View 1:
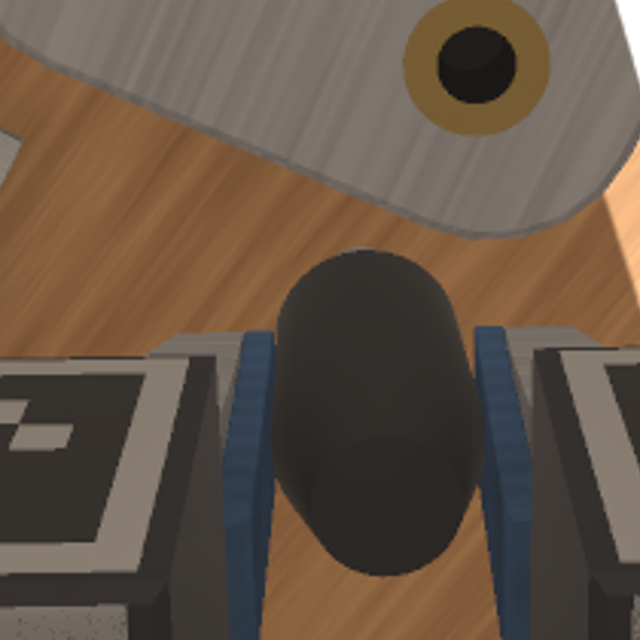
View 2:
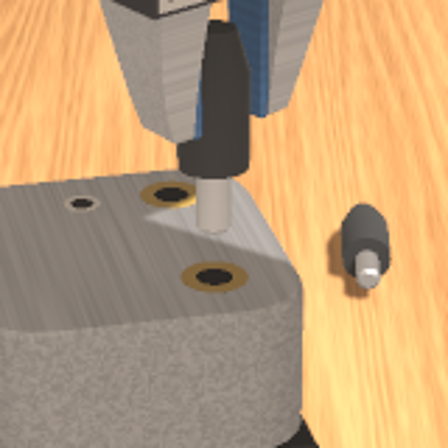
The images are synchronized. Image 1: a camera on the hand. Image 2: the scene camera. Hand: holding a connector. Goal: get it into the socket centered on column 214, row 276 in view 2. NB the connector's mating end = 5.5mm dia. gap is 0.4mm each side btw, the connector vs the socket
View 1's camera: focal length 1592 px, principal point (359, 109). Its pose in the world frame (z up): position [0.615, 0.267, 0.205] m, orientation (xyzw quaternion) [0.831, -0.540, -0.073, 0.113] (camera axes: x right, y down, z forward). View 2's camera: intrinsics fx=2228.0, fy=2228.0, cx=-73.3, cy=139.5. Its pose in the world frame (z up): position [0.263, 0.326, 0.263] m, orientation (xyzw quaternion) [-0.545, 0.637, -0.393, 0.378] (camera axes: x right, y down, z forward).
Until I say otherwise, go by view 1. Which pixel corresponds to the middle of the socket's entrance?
(476, 65)
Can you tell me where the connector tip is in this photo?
(360, 281)
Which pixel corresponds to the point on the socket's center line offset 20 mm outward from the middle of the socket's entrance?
(498, 138)
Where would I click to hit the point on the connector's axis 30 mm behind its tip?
(382, 469)
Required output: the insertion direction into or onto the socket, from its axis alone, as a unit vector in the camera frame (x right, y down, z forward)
[0.00, -0.27, 0.96]
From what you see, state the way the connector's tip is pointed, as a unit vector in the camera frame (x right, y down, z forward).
[-0.04, -0.22, 0.98]
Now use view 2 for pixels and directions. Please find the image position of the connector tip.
(213, 229)
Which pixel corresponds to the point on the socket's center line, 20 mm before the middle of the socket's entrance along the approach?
(214, 170)
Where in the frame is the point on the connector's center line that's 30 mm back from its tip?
(213, 52)
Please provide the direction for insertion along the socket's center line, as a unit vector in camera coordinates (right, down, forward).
[0.05, 0.91, 0.41]
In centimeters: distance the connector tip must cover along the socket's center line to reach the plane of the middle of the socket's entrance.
1.62 cm
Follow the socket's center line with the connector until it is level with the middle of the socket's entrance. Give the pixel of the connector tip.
(213, 318)
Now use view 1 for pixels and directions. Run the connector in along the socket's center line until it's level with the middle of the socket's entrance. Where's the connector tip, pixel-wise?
(360, 206)
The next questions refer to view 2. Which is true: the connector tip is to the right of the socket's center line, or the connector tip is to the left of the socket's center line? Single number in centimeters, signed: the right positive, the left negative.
-0.01
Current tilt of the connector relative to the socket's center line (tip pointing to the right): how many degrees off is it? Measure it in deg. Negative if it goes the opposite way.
+0.1
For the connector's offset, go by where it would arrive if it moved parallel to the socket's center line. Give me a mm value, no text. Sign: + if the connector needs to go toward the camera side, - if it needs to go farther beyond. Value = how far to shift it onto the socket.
-14.6
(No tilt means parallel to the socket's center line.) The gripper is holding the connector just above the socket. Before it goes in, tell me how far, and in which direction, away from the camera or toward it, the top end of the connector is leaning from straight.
3.7 degrees, away from the camera
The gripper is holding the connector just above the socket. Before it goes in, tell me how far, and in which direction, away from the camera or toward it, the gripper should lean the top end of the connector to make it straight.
3.7 degrees, toward the camera
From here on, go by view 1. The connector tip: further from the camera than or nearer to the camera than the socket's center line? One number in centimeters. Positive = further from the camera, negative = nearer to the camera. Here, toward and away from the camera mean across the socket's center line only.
+1.03
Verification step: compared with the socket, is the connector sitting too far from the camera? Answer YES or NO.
YES
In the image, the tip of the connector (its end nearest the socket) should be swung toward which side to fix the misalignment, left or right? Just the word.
right
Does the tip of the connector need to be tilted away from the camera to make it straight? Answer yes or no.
no
